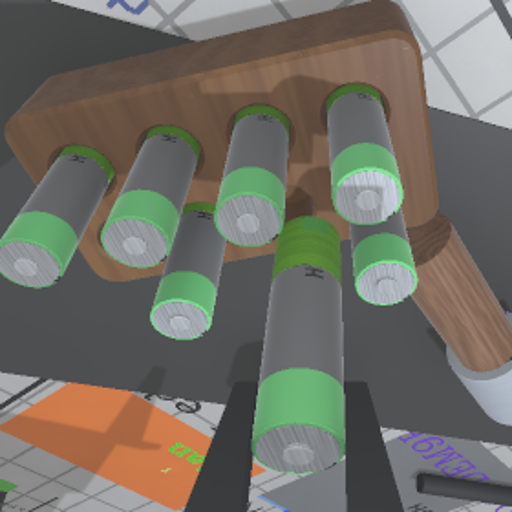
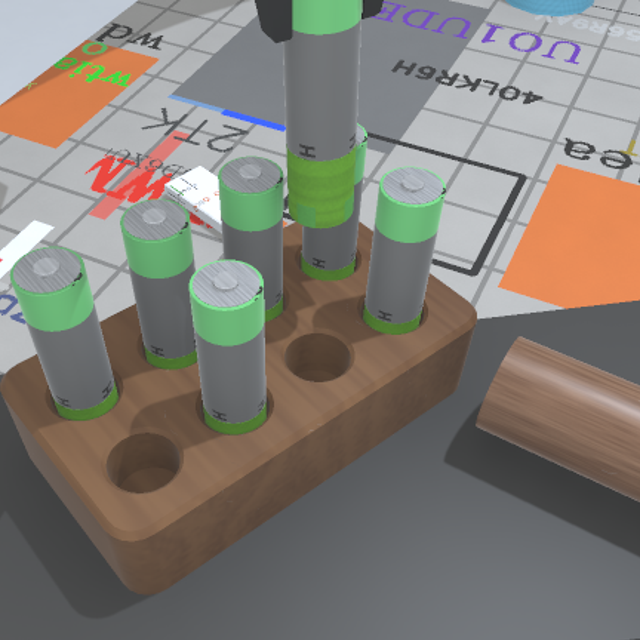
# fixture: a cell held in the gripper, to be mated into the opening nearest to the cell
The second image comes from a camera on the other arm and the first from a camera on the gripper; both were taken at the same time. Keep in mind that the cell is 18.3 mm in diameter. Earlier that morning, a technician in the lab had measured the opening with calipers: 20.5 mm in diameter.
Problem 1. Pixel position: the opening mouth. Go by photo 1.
x=286, y=209
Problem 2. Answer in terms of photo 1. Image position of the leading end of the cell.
x=308, y=240
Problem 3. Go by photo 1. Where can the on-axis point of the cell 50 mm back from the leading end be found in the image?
x=301, y=385
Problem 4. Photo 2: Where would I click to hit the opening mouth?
x=317, y=354
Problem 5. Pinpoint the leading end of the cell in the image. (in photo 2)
x=320, y=209
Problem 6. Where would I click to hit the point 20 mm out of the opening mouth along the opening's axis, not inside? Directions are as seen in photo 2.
x=320, y=306
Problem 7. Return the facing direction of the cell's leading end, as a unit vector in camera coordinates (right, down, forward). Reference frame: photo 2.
[0.04, 0.61, 0.79]
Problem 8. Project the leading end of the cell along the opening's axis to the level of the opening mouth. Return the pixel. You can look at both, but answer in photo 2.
x=315, y=309
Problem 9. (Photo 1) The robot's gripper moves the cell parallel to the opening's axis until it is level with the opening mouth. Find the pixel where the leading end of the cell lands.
x=308, y=168
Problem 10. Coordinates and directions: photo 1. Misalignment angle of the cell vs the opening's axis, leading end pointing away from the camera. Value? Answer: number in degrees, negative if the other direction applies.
1
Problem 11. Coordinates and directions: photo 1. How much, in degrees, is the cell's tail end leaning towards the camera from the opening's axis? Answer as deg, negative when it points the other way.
1
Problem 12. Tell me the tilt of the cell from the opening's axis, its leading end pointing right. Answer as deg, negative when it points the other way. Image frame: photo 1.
2
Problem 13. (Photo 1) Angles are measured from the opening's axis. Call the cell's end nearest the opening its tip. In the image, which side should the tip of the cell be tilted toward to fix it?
Left
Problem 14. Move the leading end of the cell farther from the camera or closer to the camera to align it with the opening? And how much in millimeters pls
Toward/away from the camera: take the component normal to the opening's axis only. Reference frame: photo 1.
farther, 18.0 mm
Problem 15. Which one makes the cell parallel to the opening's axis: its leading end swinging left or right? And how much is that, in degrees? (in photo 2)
left, 2°
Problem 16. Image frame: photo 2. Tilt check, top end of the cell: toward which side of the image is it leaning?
Left
